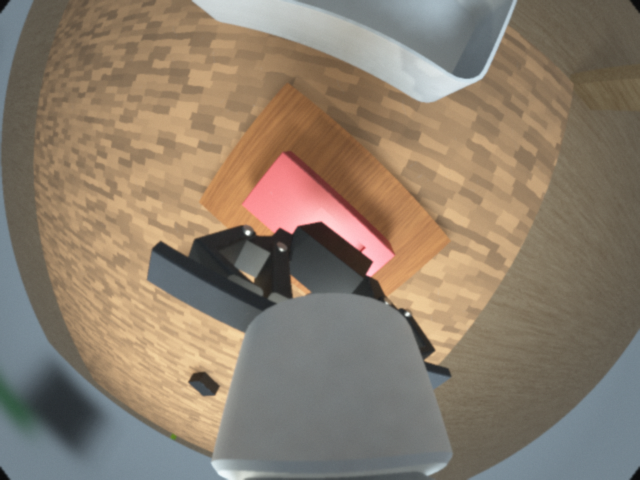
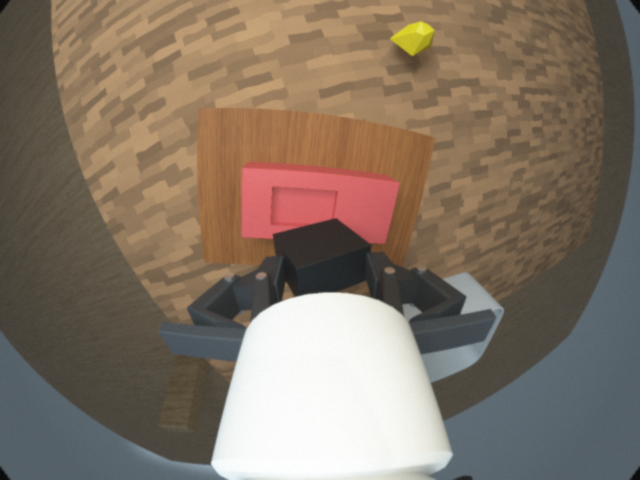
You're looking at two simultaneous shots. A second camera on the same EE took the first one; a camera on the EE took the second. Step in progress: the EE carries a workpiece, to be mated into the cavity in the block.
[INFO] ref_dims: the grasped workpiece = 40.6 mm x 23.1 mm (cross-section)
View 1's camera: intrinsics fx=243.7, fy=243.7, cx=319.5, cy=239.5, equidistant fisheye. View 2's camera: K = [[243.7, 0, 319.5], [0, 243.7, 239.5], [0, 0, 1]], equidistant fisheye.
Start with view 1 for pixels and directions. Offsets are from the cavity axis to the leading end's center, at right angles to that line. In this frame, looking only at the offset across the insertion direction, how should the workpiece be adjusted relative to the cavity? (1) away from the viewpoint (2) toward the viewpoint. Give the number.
1
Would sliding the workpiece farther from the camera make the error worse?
No
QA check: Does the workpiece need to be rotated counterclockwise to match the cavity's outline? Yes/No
No
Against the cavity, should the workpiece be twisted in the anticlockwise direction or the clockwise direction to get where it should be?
clockwise
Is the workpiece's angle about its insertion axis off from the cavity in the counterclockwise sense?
Yes.
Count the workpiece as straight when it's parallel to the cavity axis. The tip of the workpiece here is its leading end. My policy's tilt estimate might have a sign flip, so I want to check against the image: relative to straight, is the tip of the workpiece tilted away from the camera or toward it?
The tip is tilted away from the camera.
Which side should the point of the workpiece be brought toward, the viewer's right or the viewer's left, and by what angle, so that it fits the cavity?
The viewer's left, 15°
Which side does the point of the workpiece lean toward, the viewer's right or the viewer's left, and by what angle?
The viewer's right, 15°
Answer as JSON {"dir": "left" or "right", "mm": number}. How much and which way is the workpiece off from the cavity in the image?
{"dir": "right", "mm": 5.2}
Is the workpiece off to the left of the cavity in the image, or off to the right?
It's off to the right.
